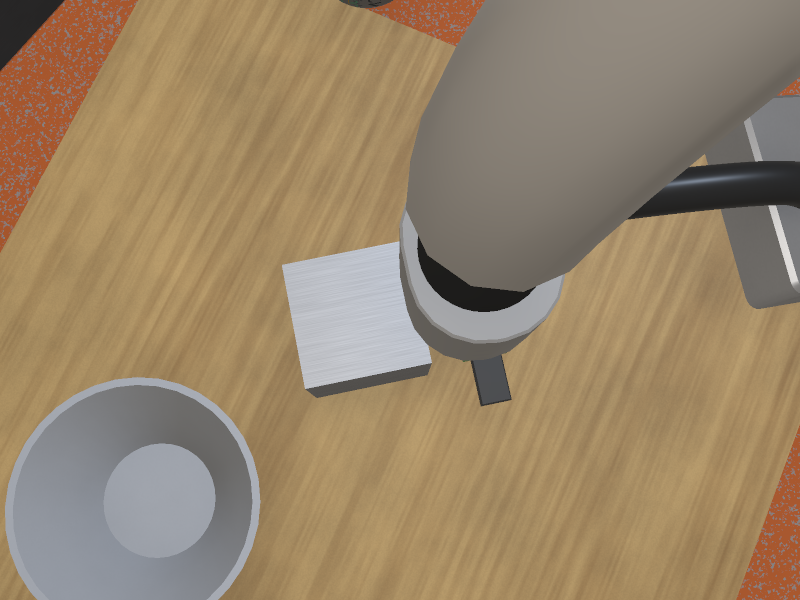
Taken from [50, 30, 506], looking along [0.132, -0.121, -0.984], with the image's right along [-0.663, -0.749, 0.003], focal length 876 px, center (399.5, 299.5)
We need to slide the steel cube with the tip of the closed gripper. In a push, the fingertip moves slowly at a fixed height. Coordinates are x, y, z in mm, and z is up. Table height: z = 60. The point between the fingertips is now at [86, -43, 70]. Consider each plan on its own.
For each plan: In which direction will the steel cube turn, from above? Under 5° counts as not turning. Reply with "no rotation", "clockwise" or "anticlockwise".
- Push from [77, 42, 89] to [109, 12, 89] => clockwise
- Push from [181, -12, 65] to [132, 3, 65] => anticlockwise
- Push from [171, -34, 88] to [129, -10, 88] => no rotation
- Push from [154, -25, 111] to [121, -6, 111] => no rotation
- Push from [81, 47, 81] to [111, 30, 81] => clockwise
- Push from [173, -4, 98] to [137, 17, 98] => anticlockwise
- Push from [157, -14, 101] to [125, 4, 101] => anticlockwise
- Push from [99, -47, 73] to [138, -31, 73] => anticlockwise
